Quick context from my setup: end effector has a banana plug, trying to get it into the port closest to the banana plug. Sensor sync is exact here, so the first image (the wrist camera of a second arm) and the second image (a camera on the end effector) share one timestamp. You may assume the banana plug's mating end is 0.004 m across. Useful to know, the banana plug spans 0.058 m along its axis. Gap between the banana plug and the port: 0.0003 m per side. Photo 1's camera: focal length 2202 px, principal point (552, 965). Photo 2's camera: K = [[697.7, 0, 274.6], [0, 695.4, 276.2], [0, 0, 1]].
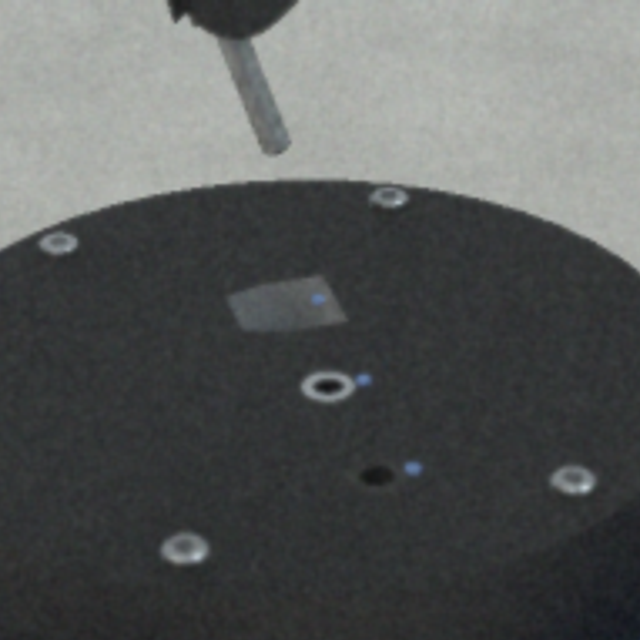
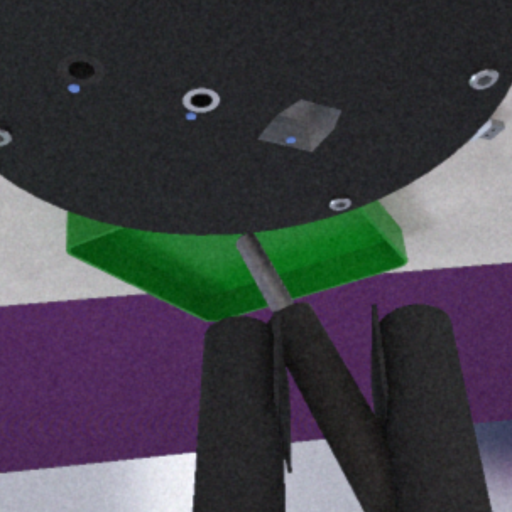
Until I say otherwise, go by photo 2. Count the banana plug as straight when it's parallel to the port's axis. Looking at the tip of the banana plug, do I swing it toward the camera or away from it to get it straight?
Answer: Toward
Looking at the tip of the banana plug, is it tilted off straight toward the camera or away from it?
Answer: Away
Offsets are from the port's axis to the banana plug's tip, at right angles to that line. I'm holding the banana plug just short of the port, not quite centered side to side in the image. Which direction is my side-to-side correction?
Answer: Leftward.
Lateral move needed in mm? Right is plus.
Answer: -5.7 mm
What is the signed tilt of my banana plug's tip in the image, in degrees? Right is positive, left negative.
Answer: -18.9°
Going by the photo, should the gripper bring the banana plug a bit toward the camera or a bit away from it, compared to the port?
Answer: A bit away from the camera, 1.3 mm.
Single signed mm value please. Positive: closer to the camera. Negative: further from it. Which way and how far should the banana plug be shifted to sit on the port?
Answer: -1.3
